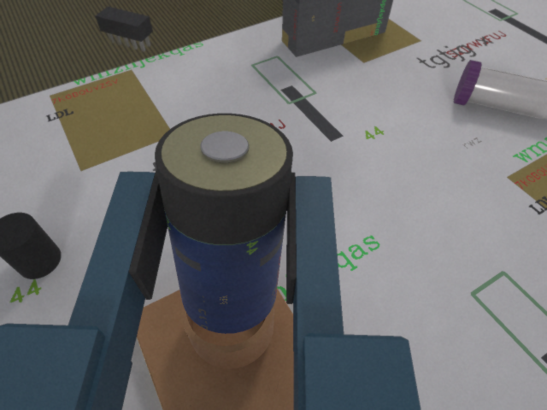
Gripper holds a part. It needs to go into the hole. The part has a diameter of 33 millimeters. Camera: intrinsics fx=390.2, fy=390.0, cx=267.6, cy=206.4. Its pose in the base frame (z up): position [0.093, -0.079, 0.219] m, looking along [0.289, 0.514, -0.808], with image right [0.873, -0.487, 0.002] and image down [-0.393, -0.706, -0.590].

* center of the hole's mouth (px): [227, 304]
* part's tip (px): [229, 290]
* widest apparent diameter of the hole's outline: 83 px
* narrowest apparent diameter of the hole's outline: 77 px
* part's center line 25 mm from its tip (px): [228, 244]
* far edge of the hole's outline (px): [220, 268]
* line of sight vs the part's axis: 33°
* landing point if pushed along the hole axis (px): [234, 316]
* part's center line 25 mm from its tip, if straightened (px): [222, 255]
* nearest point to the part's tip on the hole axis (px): [221, 277]
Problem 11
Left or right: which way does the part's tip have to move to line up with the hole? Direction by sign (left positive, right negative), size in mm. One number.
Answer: 1.8
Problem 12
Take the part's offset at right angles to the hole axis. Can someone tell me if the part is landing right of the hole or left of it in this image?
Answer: It's landing right of it.
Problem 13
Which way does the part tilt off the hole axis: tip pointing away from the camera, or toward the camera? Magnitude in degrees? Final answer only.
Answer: toward, 8°
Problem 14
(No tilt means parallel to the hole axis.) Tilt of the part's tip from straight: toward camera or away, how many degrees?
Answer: Toward, 8°
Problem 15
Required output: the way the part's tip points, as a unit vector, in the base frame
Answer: [-0.12, -0.11, -0.99]
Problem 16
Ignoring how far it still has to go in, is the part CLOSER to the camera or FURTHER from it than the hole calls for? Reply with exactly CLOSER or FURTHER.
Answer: CLOSER
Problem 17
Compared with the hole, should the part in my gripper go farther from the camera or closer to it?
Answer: It should go farther from the camera.
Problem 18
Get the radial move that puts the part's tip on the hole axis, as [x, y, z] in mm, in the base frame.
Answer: [-0.3, 5.9, 0.0]
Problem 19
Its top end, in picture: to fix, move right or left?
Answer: left
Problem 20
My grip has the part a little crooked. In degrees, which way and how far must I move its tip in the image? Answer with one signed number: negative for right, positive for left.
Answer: -5°
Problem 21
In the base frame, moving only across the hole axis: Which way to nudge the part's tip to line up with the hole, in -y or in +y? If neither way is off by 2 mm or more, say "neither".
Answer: +y
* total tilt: 10°
